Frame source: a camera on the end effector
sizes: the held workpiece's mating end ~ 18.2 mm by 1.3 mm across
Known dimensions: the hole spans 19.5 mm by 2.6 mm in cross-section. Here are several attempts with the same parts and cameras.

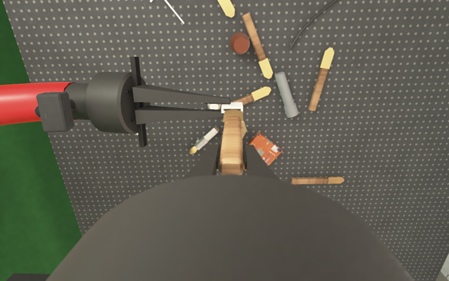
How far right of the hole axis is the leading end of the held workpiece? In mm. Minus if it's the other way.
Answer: 1.5
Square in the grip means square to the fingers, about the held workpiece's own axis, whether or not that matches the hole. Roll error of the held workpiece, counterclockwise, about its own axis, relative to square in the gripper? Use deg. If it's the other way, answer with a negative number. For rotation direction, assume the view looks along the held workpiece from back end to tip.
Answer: 0.0
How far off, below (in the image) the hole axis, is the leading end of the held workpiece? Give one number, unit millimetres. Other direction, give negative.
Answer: -4.7
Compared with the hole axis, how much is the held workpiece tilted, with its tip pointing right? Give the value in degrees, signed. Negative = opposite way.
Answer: 0.8
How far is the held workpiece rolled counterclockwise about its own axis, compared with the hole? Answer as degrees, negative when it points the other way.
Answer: 0.0
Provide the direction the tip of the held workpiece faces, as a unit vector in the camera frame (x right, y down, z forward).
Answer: [0.04, -0.38, 0.92]
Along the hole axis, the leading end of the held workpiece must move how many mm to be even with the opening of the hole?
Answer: Hard to tell when looking along the axis: roughly 14 to 44 mm. A side view would settle it.

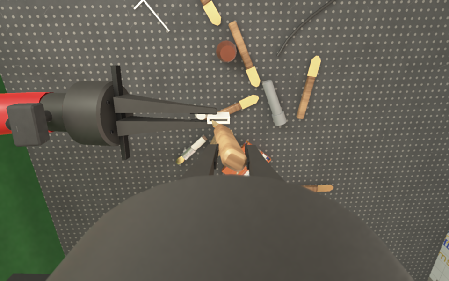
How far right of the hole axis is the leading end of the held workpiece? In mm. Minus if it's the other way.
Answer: 0.5
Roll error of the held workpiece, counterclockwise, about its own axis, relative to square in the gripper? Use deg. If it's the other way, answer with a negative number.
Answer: -30.9
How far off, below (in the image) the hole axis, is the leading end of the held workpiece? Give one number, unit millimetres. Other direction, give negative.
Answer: 1.7
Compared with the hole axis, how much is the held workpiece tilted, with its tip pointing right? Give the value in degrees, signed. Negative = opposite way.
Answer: -4.7
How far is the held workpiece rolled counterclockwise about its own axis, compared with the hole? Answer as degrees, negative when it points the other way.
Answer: -31.2
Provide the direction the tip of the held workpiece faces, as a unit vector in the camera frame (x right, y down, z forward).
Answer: [-0.10, -0.24, 0.97]
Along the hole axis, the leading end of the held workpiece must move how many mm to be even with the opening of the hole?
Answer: Hard to tell when looking along the axis: roughly 0 to 29 mm. A side view would settle it.

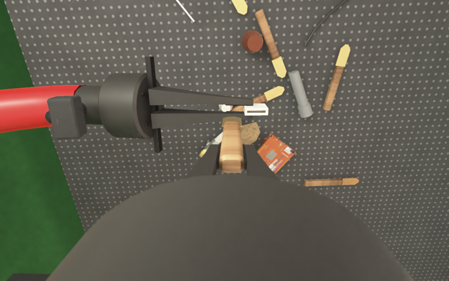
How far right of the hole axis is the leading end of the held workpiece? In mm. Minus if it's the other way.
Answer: -25.5
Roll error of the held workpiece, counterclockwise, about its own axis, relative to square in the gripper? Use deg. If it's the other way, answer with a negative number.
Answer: 0.0
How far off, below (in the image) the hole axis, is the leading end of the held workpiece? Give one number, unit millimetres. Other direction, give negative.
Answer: 4.6
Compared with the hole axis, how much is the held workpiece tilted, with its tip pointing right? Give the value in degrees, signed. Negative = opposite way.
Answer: 0.5
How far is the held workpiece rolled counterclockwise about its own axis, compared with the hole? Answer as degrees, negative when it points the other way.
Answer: -0.8
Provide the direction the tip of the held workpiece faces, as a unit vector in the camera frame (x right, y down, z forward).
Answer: [0.03, -0.31, 0.95]
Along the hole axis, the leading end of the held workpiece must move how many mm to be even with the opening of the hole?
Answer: Hard to tell when looking along the axis: roughly 0 to 23 mm. A side view would settle it.

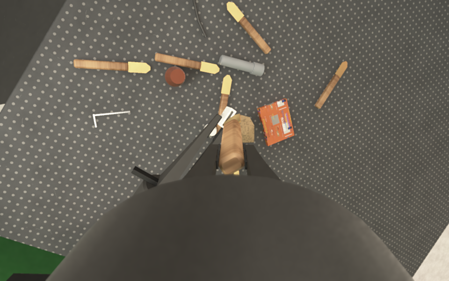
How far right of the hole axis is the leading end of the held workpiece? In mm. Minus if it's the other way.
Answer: -0.7
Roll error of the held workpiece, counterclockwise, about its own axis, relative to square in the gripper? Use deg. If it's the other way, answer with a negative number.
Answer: 31.6
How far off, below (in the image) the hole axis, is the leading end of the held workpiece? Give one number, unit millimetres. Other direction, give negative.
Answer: -4.7
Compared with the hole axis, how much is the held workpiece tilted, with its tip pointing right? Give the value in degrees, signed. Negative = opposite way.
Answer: 12.0
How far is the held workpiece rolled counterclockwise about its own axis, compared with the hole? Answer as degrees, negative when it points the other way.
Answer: -23.4
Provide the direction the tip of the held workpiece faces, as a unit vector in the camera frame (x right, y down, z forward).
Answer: [0.03, -0.31, 0.95]
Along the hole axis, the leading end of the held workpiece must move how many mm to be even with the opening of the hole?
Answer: Hard to tell when looking along the axis: roughly 16 to 46 mm. A side view would settle it.

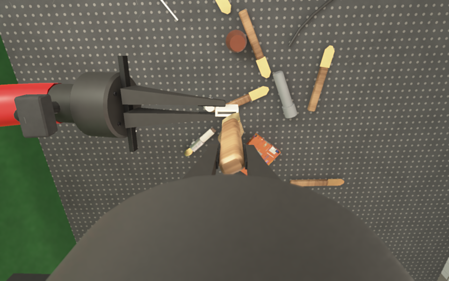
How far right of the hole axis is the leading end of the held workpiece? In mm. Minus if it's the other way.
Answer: 3.8
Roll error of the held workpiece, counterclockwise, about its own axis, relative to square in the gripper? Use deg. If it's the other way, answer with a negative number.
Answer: 27.2
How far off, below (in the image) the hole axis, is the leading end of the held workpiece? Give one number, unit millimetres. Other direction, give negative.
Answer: 1.5
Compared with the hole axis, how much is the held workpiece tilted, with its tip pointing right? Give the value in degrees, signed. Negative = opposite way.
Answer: -0.4
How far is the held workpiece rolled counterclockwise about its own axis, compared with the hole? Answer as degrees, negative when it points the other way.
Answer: 27.2
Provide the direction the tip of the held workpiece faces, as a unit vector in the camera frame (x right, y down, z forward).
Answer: [0.02, -0.33, 0.94]
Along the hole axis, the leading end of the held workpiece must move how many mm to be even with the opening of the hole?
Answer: Hard to tell when looking along the axis: roughly 0 to 22 mm. A side view would settle it.
